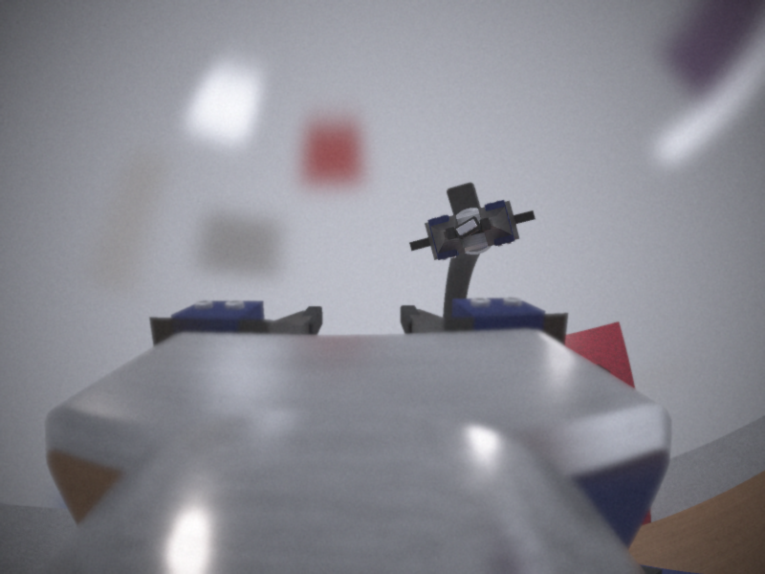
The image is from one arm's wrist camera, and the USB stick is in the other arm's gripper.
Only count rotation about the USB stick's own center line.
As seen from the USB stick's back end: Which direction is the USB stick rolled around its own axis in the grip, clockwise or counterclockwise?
clockwise
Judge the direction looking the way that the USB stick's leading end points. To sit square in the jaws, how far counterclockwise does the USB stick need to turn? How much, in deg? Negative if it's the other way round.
15.4
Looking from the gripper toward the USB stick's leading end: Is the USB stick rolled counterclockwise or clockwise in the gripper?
clockwise
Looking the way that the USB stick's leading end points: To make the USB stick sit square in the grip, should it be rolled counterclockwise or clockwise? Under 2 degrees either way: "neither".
counterclockwise
